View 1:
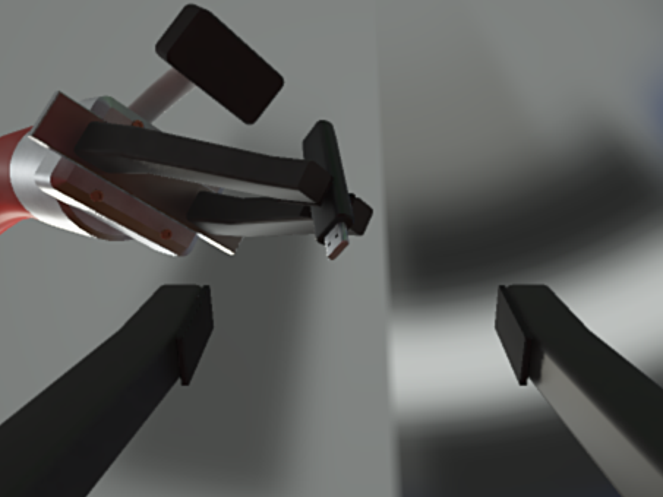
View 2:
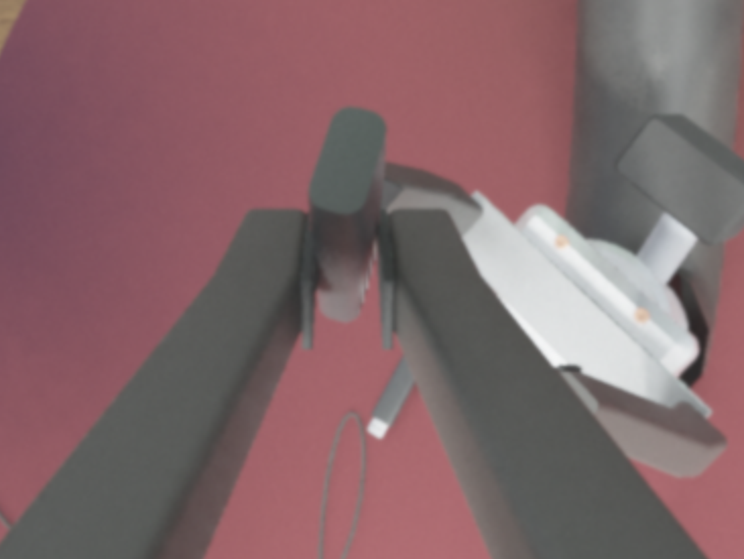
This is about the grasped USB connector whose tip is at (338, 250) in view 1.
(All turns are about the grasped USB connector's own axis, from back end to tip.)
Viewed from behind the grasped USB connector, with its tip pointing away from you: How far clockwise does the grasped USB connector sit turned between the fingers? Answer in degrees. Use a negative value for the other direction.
16

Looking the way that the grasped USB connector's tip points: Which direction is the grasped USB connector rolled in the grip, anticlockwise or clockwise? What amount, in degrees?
clockwise, 16 degrees

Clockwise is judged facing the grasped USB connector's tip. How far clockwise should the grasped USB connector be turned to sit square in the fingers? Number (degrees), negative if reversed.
16

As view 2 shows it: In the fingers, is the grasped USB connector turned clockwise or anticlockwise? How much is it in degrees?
clockwise, 16 degrees
